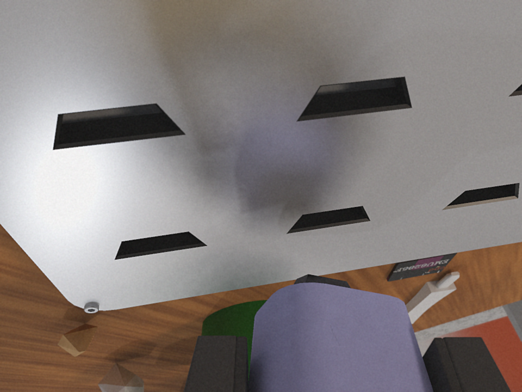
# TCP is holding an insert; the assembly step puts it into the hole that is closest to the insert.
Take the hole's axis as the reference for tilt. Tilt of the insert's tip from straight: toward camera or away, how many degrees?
Away, 4°
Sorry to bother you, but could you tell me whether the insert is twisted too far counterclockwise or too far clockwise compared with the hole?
Clockwise
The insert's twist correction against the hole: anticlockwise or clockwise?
The twist correction is anticlockwise.
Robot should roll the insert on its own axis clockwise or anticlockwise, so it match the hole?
anticlockwise
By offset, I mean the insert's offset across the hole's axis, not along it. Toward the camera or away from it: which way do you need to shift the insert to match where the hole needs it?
Toward
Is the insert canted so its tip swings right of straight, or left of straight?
Right
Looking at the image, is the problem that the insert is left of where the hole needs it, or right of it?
It's left of it.
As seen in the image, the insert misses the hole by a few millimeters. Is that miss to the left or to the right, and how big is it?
To the left, 8 mm
